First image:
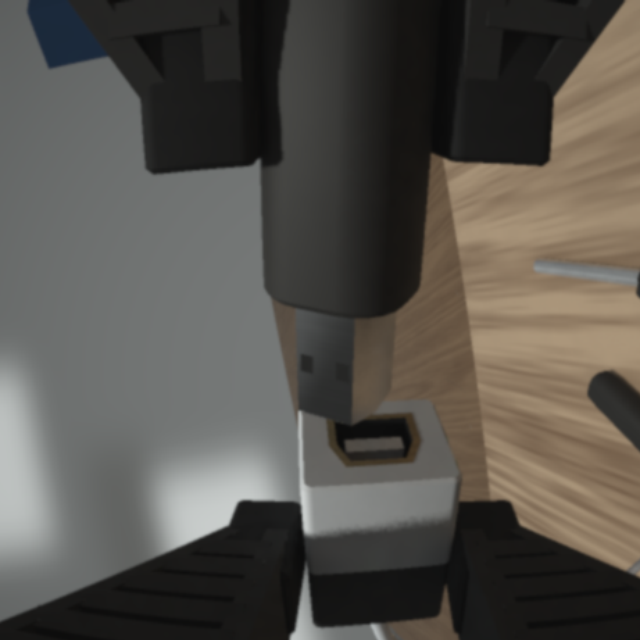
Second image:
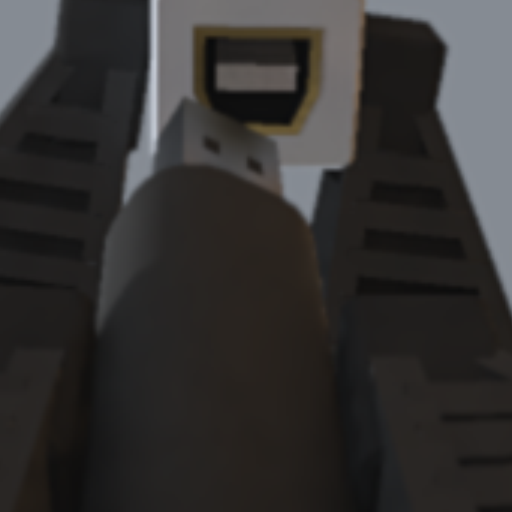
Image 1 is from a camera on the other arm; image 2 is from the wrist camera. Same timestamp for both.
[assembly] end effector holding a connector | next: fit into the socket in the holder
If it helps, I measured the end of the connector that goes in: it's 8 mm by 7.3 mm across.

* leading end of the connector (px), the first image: (340, 400)
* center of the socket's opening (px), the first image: (374, 438)
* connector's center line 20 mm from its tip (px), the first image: (344, 201)
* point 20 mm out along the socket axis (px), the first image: (378, 265)
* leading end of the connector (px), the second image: (206, 153)
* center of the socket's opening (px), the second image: (256, 82)
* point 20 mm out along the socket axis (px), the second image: (265, 209)
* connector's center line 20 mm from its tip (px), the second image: (211, 316)
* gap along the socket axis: 7 mm
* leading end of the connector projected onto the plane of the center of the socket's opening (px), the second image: (207, 113)
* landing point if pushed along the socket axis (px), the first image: (341, 456)

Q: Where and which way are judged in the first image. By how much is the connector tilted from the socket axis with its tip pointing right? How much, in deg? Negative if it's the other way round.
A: -1.4

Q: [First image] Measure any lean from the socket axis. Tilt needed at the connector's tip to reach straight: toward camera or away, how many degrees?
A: Toward, 2.1°

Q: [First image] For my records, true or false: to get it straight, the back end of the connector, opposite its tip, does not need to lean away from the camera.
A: False

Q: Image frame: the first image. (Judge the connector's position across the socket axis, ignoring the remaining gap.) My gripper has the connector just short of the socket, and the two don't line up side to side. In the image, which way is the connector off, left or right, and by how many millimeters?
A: Left, 4 mm

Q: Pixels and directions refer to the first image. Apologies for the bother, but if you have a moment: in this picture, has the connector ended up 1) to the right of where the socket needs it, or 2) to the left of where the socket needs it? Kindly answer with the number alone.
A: 2

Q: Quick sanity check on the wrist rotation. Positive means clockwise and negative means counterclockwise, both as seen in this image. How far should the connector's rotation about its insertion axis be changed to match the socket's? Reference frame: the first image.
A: -28.8°

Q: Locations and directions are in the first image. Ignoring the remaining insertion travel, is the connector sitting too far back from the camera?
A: No.

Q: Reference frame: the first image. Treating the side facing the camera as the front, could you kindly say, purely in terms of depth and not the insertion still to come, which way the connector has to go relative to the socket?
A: Toward the back

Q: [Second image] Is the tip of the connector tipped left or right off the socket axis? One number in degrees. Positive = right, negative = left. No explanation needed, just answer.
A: -1.0

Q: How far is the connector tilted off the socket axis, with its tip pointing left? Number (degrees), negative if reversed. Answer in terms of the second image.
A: 1.0

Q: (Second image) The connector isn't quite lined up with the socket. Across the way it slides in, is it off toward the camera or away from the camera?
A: away

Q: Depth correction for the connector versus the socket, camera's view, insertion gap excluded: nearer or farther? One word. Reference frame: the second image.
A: nearer

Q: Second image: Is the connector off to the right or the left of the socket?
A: It's off to the left.

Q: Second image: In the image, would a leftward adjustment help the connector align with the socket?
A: No
